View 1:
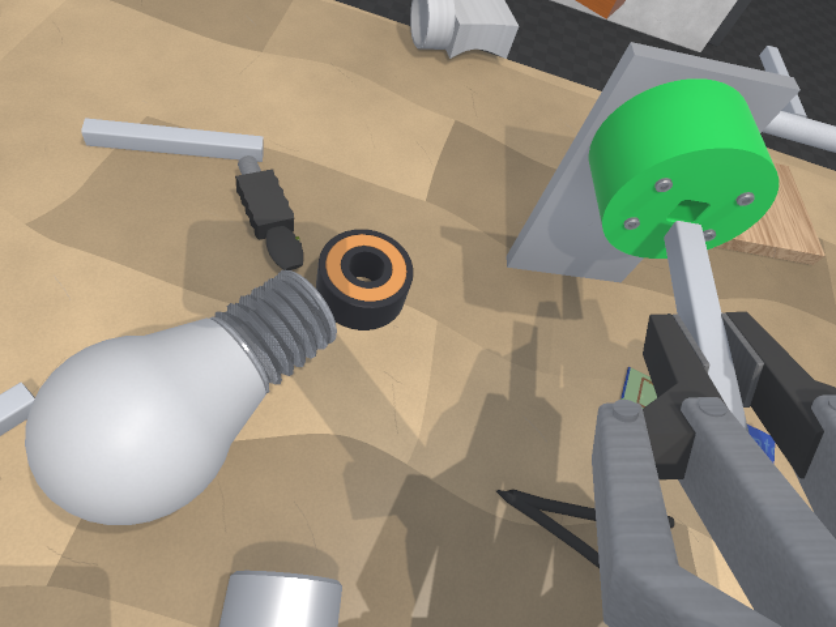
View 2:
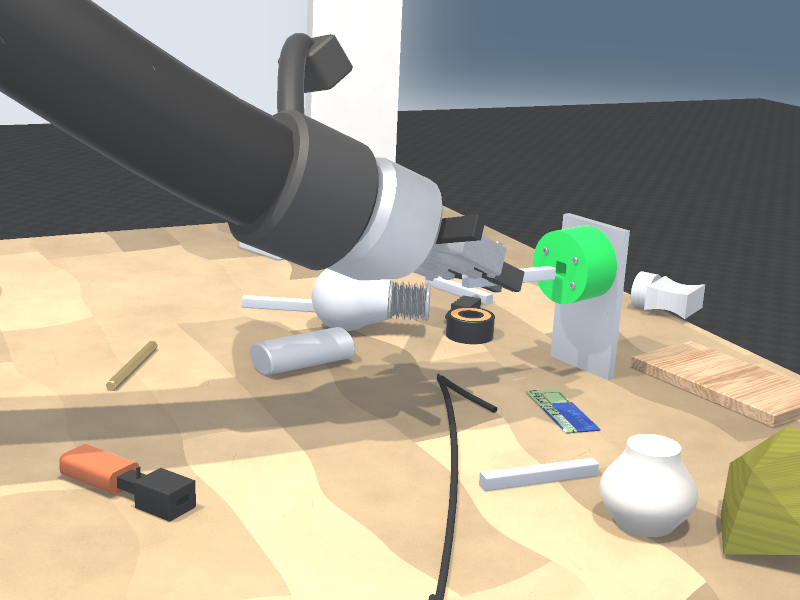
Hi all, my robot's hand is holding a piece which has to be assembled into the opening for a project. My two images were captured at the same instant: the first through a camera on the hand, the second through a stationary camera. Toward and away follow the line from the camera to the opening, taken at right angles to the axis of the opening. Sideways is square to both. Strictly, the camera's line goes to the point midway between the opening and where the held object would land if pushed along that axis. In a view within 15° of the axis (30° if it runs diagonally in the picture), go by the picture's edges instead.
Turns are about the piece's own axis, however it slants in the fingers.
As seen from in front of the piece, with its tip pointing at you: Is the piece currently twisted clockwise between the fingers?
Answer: no

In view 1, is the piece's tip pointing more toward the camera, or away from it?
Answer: away
